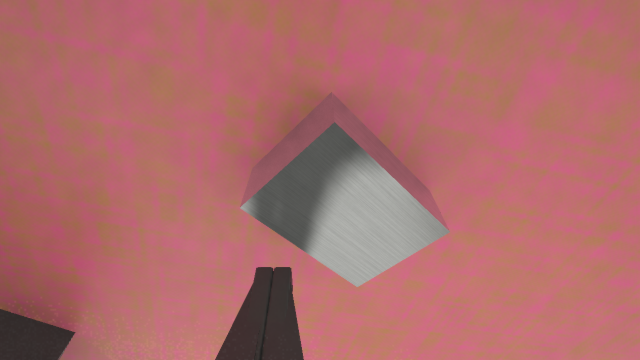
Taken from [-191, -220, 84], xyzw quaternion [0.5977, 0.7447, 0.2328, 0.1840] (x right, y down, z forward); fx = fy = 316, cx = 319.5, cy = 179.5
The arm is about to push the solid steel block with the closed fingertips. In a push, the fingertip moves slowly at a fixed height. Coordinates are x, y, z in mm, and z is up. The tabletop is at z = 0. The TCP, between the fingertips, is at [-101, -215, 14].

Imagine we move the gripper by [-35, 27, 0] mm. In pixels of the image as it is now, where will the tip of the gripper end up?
[382, 214]

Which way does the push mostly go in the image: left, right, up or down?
right

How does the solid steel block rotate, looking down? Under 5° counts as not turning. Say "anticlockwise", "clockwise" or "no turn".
anticlockwise
